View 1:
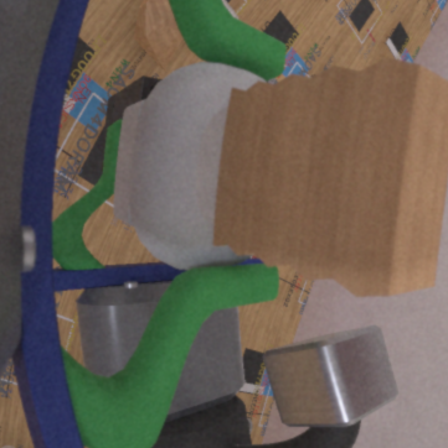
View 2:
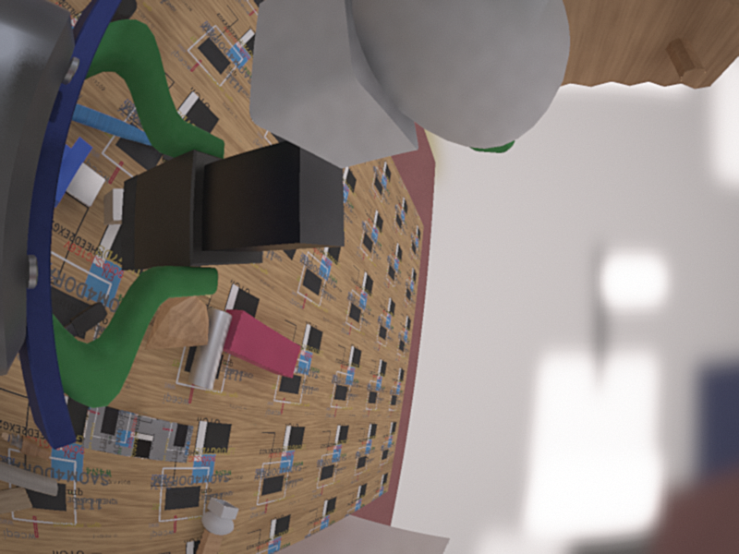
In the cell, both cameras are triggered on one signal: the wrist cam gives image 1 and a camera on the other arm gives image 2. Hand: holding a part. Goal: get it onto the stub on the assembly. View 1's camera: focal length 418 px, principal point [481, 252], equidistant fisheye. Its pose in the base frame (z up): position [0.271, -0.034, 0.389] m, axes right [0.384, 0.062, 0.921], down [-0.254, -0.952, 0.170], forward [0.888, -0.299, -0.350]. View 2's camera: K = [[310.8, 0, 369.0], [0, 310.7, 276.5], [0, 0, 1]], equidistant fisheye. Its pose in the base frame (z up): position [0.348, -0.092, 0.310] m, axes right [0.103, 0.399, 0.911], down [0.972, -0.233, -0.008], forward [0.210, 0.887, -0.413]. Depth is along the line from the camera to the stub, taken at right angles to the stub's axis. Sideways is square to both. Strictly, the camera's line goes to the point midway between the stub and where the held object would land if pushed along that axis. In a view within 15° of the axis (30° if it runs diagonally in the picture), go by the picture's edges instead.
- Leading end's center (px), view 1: [164, 165]
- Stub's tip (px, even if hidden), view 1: [215, 107]
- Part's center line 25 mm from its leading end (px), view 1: [199, 166]
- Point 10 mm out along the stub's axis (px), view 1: [233, 102]
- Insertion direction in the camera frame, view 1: [-0.93, -0.07, 0.36]
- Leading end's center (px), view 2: [302, 86]
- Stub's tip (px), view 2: [324, 197]
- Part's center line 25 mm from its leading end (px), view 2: [429, 42]
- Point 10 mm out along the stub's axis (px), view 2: [364, 192]
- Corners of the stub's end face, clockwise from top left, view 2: [300, 137], [343, 164], [344, 246], [300, 243]
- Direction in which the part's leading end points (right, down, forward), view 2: [-0.91, 0.10, 0.41]
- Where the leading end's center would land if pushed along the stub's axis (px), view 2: [282, 92]
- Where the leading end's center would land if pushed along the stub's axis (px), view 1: [157, 166]

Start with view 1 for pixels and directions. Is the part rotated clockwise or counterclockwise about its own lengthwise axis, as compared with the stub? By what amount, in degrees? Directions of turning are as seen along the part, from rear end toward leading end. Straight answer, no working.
2 degrees clockwise

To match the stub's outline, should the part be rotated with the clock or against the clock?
against

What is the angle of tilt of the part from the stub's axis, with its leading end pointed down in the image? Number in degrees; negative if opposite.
-3

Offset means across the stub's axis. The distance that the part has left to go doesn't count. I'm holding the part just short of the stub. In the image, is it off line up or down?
down

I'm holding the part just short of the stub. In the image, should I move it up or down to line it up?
up

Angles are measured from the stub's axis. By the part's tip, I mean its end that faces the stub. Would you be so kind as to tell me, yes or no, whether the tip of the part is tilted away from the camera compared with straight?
Yes

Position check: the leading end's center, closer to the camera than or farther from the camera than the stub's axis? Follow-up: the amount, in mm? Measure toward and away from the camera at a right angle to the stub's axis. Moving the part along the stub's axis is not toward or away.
23.8 mm closer

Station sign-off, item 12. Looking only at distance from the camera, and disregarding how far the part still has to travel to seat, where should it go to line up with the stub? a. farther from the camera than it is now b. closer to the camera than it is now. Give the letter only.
a

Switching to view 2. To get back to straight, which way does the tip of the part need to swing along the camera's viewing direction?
Toward the camera
